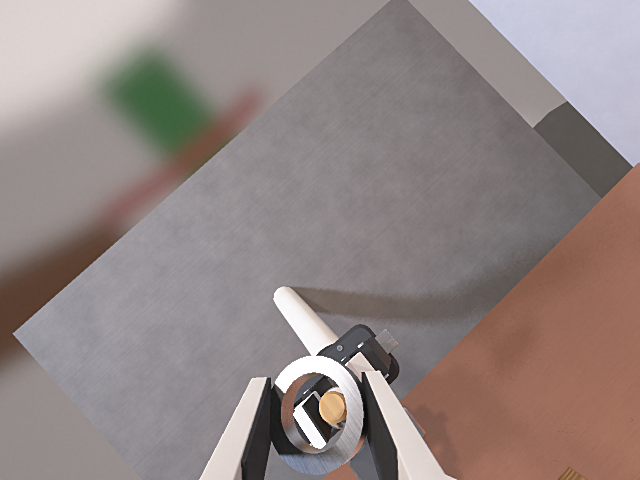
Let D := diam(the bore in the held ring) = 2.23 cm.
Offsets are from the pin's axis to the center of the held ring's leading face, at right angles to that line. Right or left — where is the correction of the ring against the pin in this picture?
Left

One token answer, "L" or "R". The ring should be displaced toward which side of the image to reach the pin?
L

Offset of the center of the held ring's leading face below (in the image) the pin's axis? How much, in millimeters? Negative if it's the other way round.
0.9

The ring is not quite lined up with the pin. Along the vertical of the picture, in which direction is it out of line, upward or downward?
Downward

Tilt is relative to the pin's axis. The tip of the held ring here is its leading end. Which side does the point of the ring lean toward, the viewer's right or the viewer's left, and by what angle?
The viewer's right, 10°

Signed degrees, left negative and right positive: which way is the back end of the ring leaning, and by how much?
-10°
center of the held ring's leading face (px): [322, 409]
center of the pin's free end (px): [332, 406]
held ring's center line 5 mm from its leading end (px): [317, 410]
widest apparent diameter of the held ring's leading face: 109 px
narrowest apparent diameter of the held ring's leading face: 89 px
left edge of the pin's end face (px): [321, 406]
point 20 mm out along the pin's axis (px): [326, 406]
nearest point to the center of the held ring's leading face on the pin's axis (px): [318, 406]
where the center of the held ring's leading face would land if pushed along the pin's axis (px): [336, 409]
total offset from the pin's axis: 1.8 mm
